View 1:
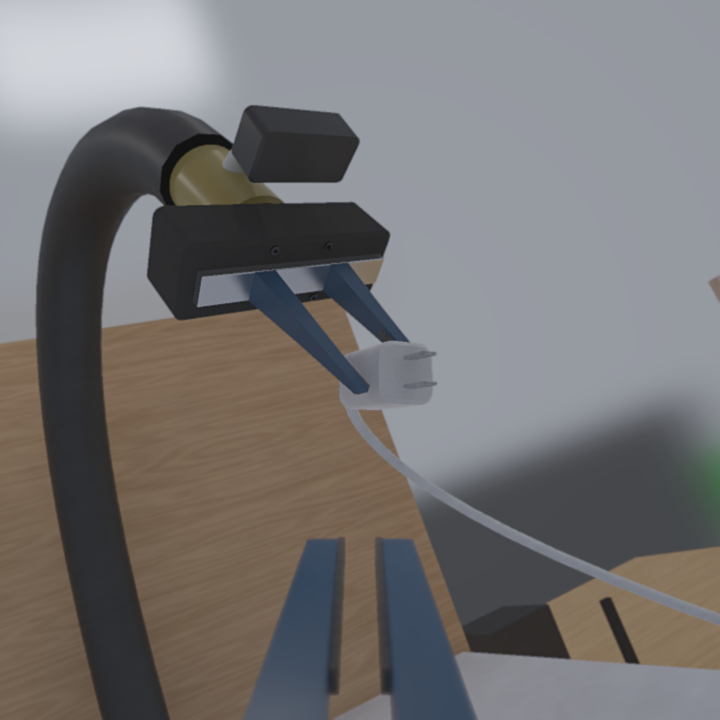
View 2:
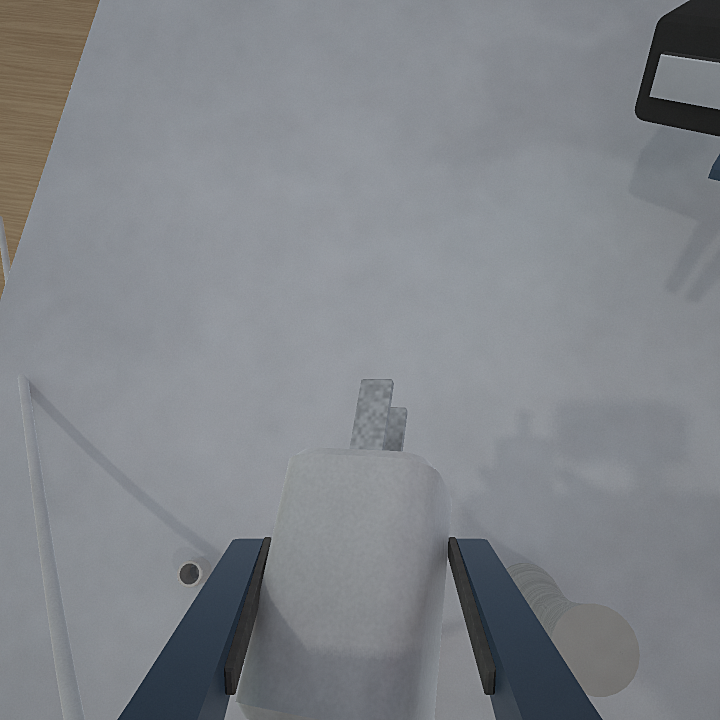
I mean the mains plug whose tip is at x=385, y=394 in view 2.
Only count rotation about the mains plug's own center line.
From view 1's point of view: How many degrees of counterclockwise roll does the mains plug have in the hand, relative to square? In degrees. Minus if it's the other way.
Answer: -16
